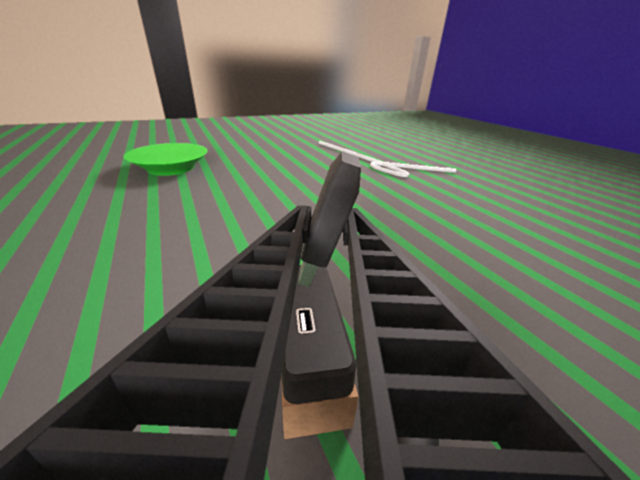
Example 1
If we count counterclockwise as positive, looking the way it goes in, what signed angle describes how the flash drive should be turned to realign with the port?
11°
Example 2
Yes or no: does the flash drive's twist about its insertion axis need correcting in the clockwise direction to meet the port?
No
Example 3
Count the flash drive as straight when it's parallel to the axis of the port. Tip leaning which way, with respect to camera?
Away from the camera.
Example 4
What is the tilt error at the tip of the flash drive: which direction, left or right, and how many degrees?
Left, 17°
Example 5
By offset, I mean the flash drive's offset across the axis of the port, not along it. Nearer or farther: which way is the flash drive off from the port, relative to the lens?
Nearer
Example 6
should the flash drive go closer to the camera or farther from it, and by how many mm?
farther from the camera, 1.4 mm
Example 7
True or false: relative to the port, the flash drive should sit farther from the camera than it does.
True
